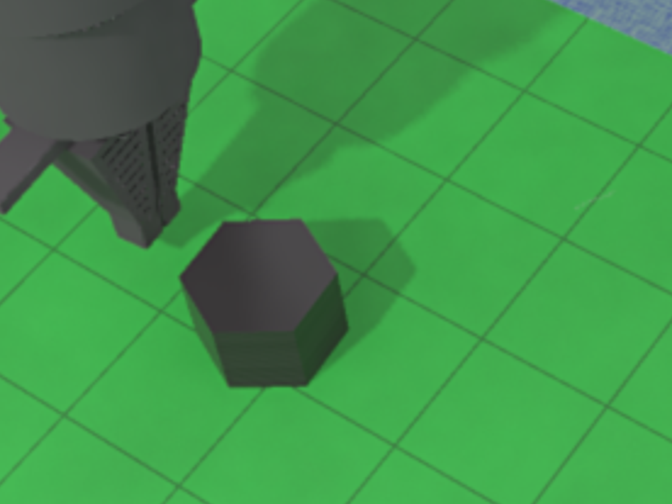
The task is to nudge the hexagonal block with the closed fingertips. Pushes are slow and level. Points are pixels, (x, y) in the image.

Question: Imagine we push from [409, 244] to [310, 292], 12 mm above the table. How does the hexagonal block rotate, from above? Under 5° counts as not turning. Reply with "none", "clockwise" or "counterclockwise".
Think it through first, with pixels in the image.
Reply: In the image, it goes mostly left.
The center of mass is at [265, 303]. Projected to the push's height, it's at [266, 309].
The push's line passes through the center of mass.
Pushing left, through the center of mass, slides it with almost no turn.
Answer: none
